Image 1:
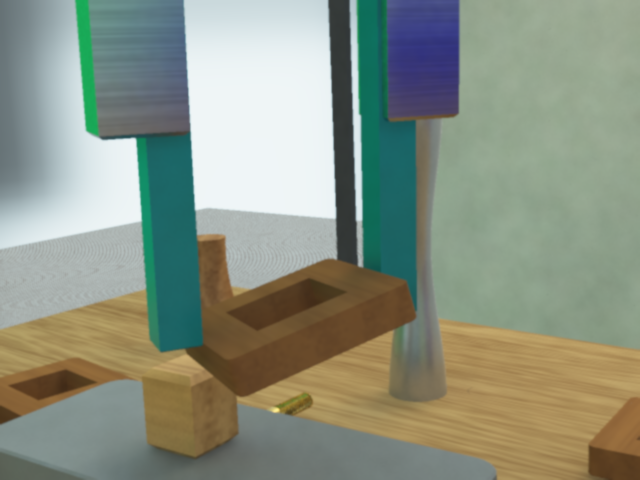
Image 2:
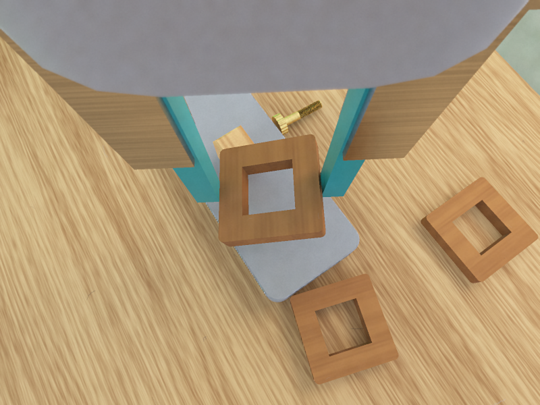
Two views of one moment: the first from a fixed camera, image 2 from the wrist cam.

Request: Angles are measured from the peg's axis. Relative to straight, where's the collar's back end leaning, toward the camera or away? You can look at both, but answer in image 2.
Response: It's leaning away from the camera.
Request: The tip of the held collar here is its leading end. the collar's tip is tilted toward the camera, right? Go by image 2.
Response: yes
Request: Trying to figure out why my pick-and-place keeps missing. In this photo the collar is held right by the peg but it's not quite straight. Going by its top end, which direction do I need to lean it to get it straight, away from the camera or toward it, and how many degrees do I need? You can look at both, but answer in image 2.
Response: Toward the camera, 5°
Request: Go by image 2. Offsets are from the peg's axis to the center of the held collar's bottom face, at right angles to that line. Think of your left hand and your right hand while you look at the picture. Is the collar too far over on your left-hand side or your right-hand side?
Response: It's too far over on the right-hand side.
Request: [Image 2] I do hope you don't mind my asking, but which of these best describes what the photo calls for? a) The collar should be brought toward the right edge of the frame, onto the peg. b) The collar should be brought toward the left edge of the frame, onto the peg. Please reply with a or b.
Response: b
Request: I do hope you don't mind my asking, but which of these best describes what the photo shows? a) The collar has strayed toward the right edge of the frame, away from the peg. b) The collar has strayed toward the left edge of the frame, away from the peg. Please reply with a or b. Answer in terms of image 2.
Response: a
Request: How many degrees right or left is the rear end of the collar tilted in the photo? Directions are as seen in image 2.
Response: 14° left.
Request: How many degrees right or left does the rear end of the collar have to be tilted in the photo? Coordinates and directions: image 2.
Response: 14° right.
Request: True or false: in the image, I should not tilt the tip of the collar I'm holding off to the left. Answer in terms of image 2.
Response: False
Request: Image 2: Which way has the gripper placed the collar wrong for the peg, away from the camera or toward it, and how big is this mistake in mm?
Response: Toward the camera, 38 mm.
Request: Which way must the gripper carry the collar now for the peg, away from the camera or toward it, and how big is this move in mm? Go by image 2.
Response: Away from the camera, 38 mm.
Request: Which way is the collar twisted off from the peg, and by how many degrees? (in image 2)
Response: Clockwise, 32°
